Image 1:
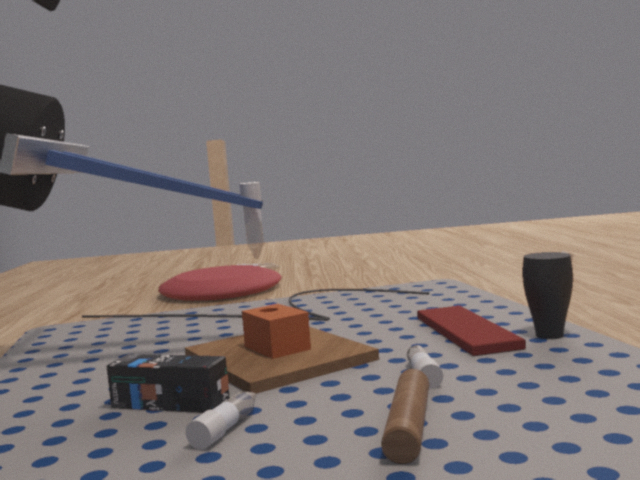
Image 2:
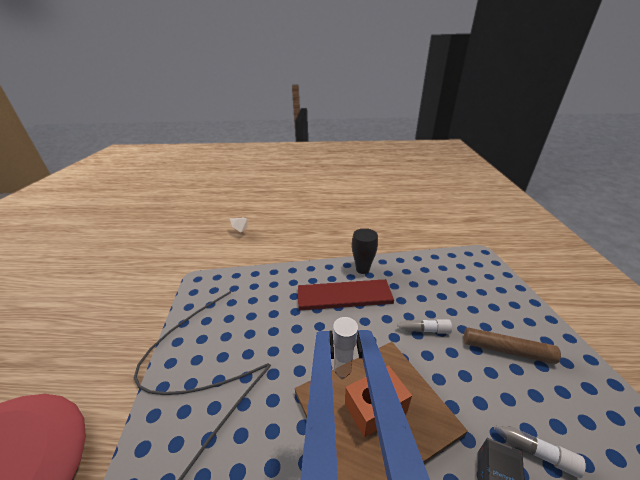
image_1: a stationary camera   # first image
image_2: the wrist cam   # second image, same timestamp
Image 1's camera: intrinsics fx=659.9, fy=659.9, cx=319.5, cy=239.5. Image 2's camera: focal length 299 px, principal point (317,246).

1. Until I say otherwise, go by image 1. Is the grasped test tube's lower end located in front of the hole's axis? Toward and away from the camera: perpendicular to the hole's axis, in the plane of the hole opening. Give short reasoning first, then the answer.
Image 1: tip at (256,258), hole at (268,310)
Image 2: tip at (342,377), hole at (370,395)
Let g be the gap along the axis, d the offset away from image 1's camera, and s the offset to the right in image 1
s ≈ -4.1 mm
In image 1 it looks 30.5 mm out along the axis: 0.98 g + 0.21 d = 30.5
In image 2 it looks -16.9 mm across the axis (right is positive): -0.96 d - 0.27 s = -16.9
Solving: g = 27.1 mm, d = 18.8 mm
Answer: no
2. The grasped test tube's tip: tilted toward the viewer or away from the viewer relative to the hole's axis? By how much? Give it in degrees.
away, 1 degree
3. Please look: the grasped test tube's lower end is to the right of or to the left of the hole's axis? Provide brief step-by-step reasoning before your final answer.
Tip at (256,258), hole at (268,310)
Gap along the axis ≈ 27.2 mm
Pushed straight in, it lands at (261,303)
Its miss has a component of 7.3 px to the left
Scale that way ≈ 1.75 px/mm
Offset = 7.3 / 1.75 = 4.2 mm
Answer: left
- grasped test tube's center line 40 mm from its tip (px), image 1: (249,189)
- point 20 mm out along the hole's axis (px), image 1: (265,274)
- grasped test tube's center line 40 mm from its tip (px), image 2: (345,331)
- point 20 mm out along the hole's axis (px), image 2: (373,377)
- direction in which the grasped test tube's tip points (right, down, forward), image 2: [0.01, 0.81, 0.58]
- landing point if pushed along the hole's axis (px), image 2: (341,402)
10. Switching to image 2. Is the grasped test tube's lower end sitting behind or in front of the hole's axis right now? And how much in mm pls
in front, 7.6 mm
